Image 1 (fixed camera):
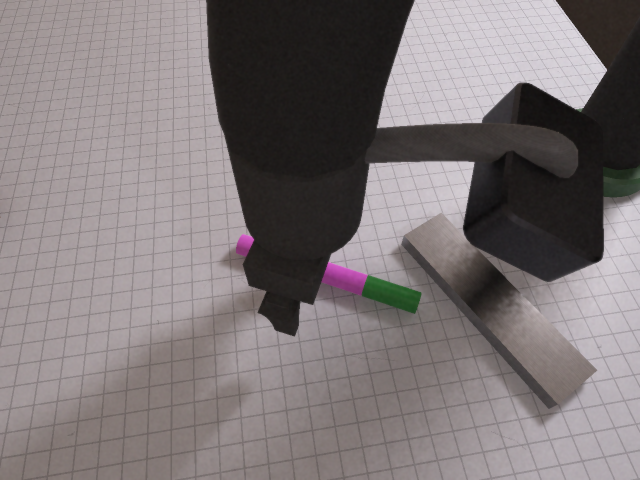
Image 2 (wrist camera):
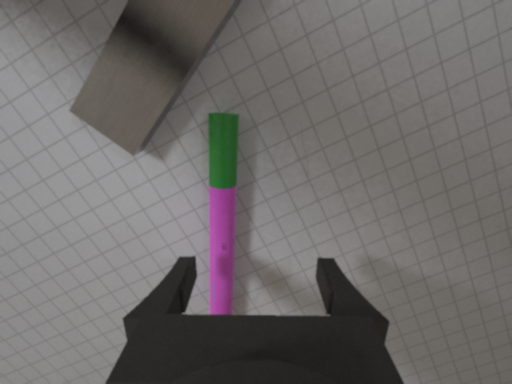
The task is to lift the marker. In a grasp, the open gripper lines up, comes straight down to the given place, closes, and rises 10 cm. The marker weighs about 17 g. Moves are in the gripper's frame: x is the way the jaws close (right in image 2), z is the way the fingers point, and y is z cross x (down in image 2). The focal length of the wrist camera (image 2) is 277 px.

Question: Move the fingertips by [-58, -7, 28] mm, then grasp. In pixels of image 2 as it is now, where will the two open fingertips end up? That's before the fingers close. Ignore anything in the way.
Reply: [113, 229] and [215, 230]

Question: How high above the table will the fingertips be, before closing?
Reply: 6 mm

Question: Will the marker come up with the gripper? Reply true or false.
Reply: false

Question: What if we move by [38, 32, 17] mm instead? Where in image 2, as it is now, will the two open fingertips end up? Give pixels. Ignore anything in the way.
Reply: [265, 293] and [366, 294]

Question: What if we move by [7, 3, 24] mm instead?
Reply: [215, 247] and [318, 248]

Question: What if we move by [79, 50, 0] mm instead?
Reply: [332, 337] and [440, 338]

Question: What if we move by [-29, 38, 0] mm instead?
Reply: [151, 320] and [261, 321]

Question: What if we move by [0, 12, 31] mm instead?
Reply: [207, 253] and [305, 254]

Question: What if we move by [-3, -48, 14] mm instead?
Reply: [191, 173] and [313, 175]
